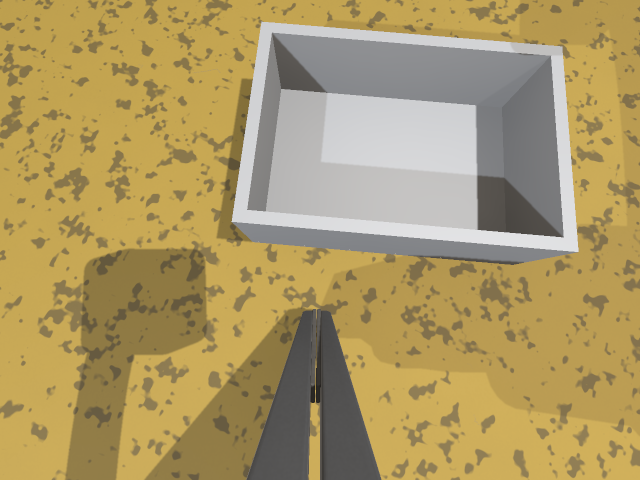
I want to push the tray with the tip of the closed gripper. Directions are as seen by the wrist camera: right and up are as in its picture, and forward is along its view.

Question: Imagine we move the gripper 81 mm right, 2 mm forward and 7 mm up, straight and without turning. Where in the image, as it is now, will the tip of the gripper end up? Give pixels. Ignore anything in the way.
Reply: [548, 295]

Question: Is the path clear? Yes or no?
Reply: Yes

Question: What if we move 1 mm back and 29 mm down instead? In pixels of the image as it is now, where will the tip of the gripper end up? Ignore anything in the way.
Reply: [316, 404]

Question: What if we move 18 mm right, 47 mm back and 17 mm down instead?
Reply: [407, 469]

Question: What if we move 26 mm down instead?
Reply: [316, 394]
